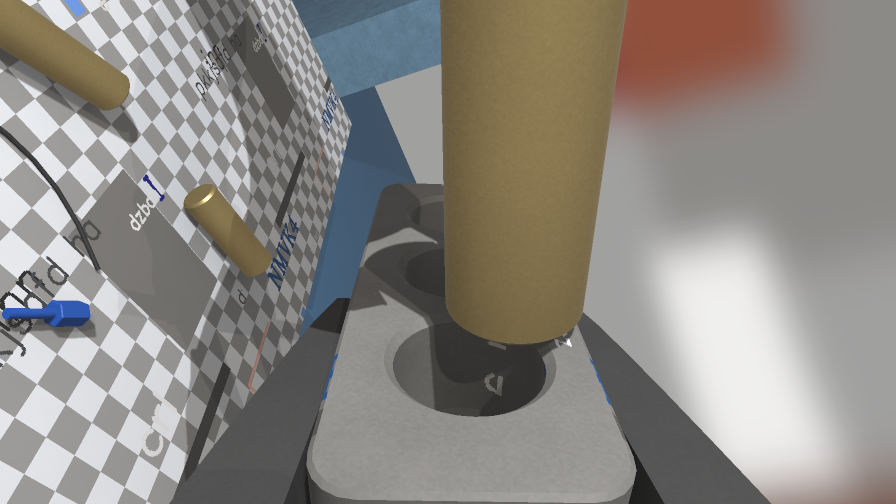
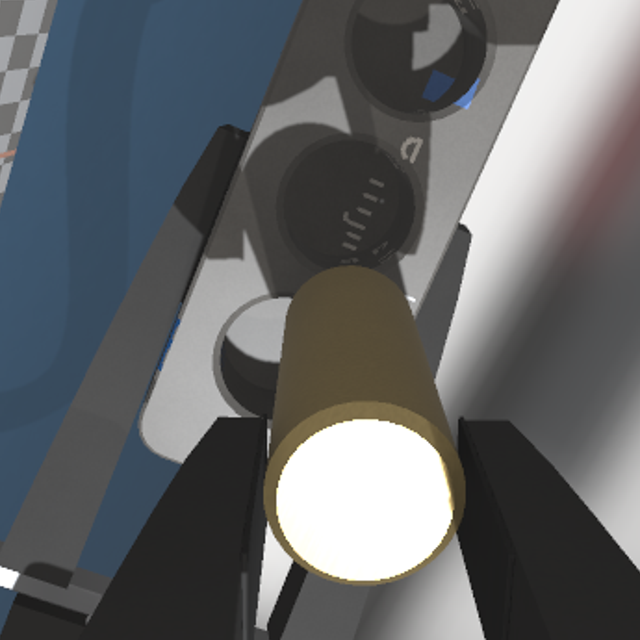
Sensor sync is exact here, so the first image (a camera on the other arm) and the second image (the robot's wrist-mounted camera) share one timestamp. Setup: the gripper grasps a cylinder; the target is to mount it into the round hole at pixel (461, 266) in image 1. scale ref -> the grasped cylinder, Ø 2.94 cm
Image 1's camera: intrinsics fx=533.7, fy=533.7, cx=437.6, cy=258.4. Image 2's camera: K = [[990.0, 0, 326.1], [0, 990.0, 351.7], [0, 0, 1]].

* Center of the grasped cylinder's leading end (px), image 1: (512, 307)
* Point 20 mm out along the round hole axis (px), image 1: (464, 193)
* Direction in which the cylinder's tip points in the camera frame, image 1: [0.02, 0.86, 0.51]
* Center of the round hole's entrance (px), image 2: (350, 208)
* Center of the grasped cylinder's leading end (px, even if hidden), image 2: (349, 326)
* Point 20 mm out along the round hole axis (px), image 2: (359, 219)
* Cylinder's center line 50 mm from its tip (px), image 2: (356, 403)
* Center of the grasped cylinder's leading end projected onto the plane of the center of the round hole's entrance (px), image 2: (347, 323)
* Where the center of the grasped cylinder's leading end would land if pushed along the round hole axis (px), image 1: (511, 318)
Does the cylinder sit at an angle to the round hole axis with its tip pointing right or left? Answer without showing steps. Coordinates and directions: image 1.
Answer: Right
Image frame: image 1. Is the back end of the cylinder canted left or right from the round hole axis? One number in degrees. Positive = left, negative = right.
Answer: 2
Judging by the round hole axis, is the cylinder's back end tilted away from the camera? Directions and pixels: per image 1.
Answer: No
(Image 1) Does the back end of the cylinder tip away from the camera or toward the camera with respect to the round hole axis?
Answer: Toward
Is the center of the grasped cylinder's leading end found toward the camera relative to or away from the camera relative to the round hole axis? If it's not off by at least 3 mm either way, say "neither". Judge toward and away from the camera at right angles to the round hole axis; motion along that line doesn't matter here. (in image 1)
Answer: Toward
